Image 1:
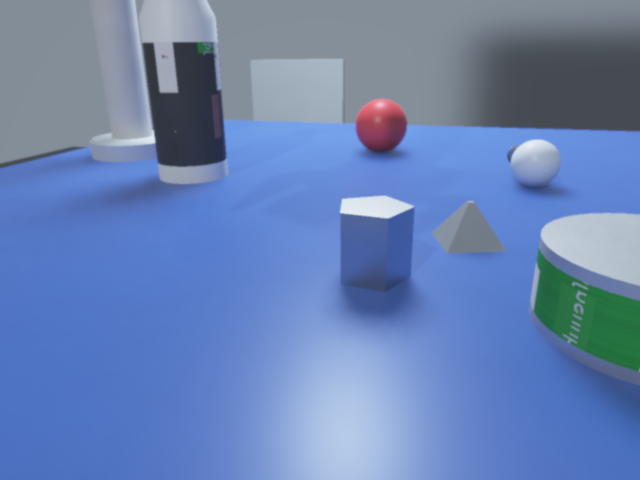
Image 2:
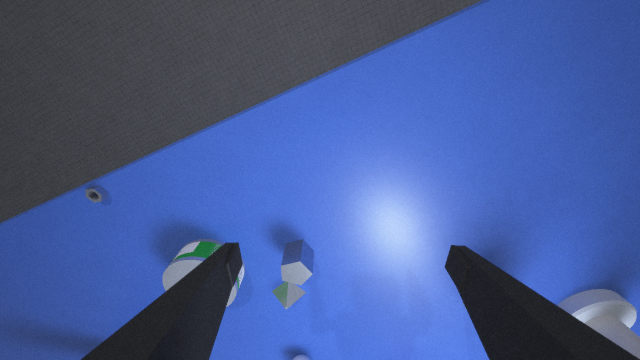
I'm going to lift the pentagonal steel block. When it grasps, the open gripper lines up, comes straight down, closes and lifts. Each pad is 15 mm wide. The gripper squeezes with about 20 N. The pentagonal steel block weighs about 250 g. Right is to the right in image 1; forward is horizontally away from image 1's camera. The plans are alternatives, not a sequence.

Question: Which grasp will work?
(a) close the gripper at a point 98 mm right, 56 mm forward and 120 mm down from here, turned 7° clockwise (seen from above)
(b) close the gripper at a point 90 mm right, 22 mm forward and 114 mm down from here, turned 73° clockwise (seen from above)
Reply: (a)

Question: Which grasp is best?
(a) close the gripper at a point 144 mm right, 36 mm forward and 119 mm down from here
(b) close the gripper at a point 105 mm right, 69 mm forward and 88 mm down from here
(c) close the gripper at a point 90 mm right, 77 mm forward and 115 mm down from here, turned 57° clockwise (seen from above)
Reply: (c)

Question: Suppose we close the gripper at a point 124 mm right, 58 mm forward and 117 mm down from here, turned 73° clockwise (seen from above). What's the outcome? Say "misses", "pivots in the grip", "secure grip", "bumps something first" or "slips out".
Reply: secure grip
